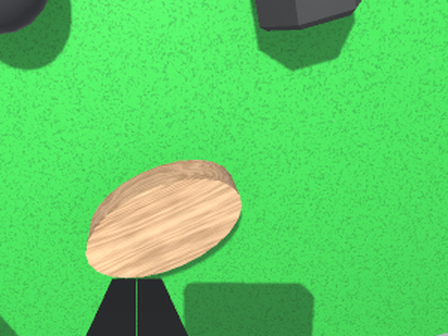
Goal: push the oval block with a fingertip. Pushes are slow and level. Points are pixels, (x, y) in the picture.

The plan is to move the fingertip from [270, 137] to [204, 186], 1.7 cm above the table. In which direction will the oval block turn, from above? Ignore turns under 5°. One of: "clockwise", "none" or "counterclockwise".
none
